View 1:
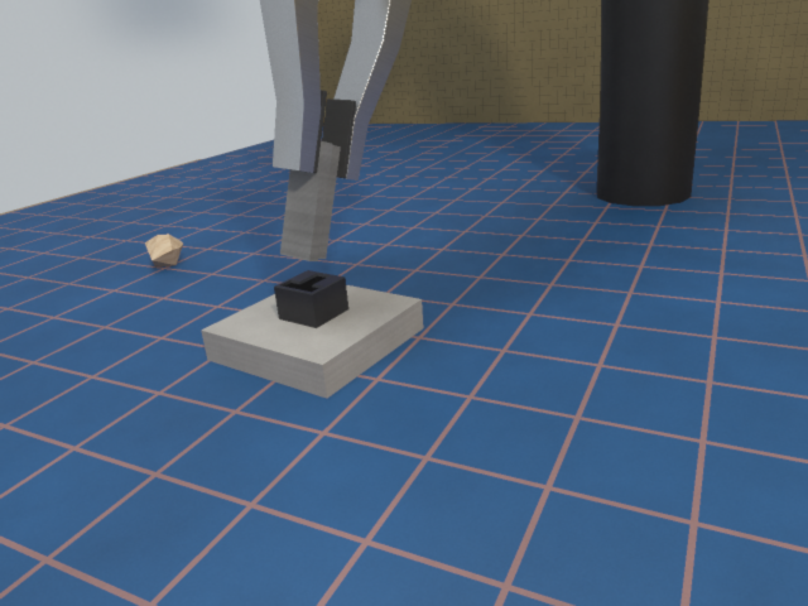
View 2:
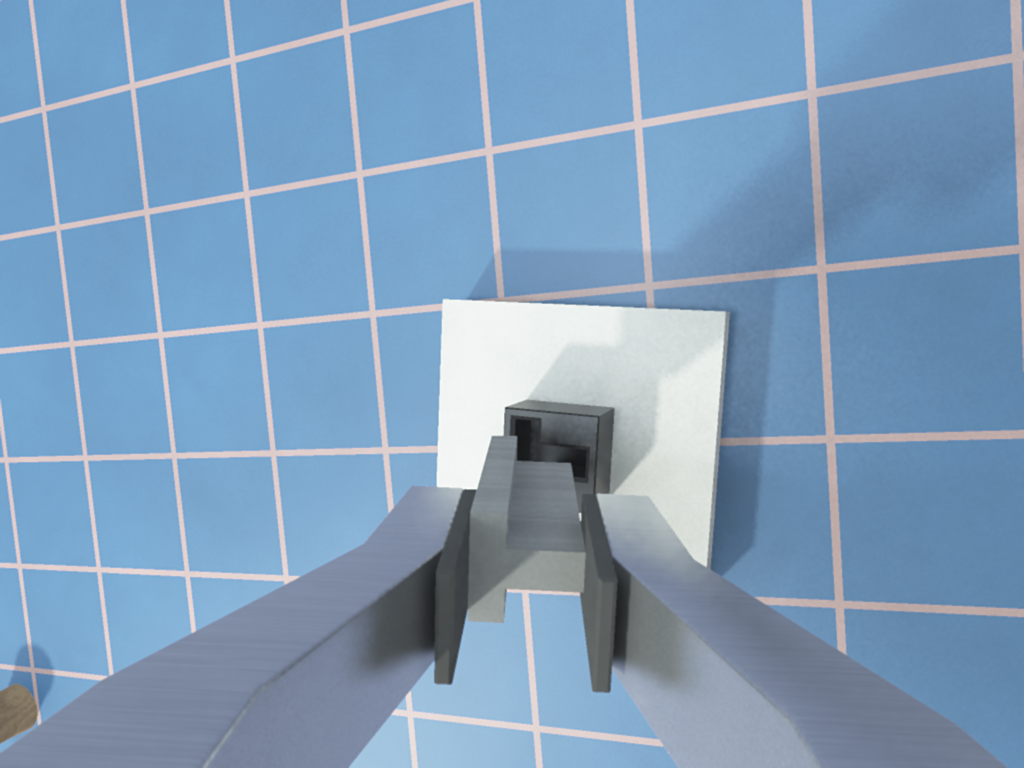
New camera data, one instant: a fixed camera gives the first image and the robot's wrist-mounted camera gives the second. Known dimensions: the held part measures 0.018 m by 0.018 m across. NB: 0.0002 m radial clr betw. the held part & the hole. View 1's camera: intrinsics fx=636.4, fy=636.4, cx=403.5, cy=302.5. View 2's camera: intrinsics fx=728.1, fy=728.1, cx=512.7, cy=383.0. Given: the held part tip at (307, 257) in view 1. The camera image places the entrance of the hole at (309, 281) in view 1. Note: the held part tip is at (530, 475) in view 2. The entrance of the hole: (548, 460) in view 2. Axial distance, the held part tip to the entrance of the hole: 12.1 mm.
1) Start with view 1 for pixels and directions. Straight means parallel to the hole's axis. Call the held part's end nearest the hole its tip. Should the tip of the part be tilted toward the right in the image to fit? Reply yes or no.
yes

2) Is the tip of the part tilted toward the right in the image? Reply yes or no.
no

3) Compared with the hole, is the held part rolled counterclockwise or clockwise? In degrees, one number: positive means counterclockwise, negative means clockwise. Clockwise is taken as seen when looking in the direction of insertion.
0

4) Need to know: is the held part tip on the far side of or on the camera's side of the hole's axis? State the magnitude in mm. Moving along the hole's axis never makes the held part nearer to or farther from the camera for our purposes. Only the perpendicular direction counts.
1.2 mm to the camera's side

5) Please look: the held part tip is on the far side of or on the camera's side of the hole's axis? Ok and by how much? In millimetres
1.2 mm to the camera's side

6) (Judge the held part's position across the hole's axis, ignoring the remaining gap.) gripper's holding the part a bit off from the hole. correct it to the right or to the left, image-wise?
to the left

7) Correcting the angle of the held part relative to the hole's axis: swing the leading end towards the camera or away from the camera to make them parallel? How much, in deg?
11° away

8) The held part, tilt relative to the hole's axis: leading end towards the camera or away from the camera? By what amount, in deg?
11° towards
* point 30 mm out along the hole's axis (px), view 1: (301, 219)
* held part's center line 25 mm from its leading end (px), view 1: (314, 203)
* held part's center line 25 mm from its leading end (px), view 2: (528, 512)
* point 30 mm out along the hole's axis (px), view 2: (504, 487)
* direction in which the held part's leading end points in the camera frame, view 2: [0.03, -0.16, 0.99]
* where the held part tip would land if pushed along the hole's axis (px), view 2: (546, 465)
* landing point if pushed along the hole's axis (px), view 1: (311, 282)

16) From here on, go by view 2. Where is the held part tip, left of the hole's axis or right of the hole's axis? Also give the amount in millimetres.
0.5 mm left

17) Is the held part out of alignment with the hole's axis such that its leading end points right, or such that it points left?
left

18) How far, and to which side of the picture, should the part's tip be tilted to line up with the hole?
18° to the right

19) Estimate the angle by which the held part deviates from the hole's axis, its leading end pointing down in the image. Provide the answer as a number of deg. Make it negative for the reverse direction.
-4

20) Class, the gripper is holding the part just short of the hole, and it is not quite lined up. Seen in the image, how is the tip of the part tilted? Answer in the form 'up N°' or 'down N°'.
up 4°
